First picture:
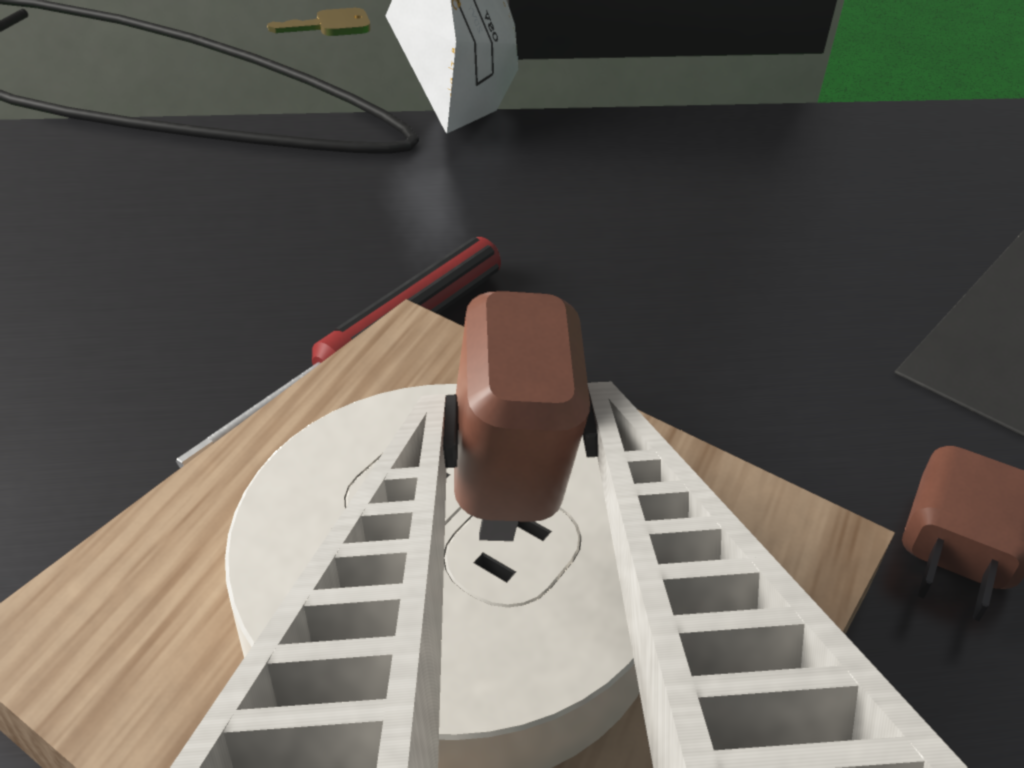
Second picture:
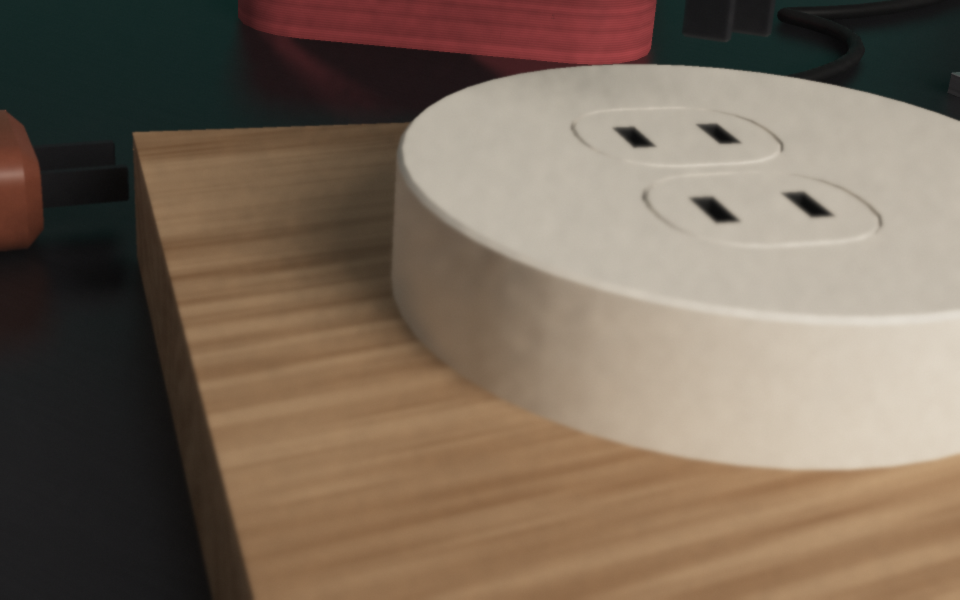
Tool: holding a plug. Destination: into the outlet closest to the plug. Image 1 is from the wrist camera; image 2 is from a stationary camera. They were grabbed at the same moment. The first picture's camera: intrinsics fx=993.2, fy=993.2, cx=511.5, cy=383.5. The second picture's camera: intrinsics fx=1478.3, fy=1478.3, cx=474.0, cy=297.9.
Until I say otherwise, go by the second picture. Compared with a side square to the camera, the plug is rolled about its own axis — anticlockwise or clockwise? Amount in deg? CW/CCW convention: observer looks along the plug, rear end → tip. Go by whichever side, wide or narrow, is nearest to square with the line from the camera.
25° clockwise
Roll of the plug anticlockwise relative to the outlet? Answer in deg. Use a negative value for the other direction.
+38
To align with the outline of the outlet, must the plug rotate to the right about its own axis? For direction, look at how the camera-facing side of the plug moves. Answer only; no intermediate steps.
No
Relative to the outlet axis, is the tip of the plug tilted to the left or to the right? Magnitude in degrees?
1° right
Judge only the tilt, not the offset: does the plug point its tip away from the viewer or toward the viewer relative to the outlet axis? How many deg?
9° toward
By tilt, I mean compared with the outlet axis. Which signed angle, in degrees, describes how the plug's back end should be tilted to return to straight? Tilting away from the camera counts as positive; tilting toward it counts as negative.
-9°
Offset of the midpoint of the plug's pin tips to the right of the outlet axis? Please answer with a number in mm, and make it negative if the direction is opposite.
+4.9
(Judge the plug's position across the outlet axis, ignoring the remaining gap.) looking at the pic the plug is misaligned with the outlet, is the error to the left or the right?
to the right
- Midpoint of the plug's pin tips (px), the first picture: (494, 509)
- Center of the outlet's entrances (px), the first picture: (513, 546)
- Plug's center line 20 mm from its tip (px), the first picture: (508, 445)
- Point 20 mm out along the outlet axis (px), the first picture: (517, 478)
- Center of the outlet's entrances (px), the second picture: (676, 135)
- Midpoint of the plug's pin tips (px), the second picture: (727, 36)
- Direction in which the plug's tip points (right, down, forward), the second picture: [-0.08, 0.95, 0.29]
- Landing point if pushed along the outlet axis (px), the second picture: (712, 138)
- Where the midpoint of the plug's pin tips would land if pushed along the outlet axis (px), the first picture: (492, 557)
